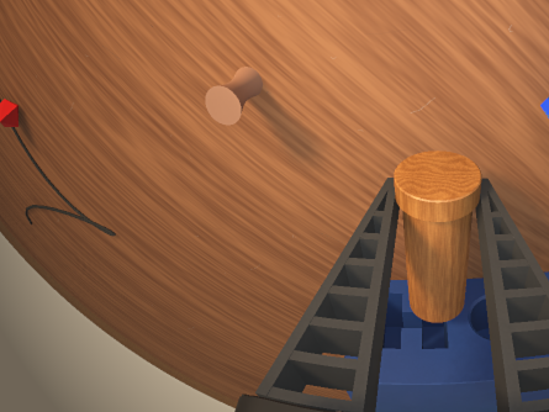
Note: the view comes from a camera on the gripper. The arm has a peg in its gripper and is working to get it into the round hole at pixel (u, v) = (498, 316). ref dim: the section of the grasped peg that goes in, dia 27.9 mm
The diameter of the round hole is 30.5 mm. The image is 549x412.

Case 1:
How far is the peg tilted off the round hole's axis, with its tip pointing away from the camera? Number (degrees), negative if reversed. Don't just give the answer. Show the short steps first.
Tip at [436, 300]
50 mm back along its center line: [437, 234]
If it were straight, that would be at [437, 234]
The difference has a component of 0.0 px farther from the camera
At about 1.66 px/mm, that's 0.0 / 1.66 = 0.0 mm
Its rear end leans asin(0.0 / 50) = 0° that way
Answer: 0

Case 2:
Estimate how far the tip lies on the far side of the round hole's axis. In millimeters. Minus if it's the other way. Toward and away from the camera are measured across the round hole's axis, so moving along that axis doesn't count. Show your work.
Tip at [436, 300], round hole at [498, 316]
Gap along the axis ≈ 19.0 mm
Pushed straight in, it lands at [436, 319]
Its miss has a component of 8.6 px closer to the camera
Scale that way ≈ 1.46 px/mm
Offset = 8.6 / 1.46 = 5.9 mm
Answer: -5.9

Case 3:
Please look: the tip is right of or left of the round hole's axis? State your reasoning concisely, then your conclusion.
Tip at [436, 300], round hole at [498, 316]
Gap along the axis ≈ 19.0 mm
Pushed straight in, it lands at [436, 319]
Its miss has a component of 60.8 px left
Scale that way ≈ 1.84 px/mm
Offset = 60.8 / 1.84 = 33.0 mm
Answer: left
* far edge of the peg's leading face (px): [440, 280]
